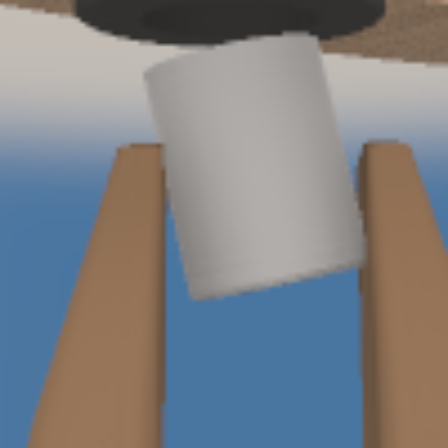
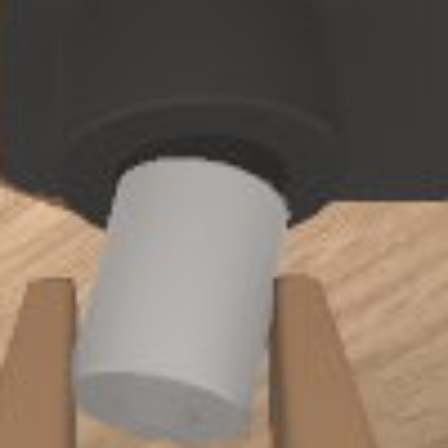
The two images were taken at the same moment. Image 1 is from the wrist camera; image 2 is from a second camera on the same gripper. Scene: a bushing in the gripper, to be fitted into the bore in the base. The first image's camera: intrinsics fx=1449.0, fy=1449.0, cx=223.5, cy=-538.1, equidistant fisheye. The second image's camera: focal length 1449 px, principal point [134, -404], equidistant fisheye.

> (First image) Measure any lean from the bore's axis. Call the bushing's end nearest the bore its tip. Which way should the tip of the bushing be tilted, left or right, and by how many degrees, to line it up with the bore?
Right, 12 degrees

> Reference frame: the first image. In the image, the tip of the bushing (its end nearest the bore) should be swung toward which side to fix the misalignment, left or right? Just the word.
right
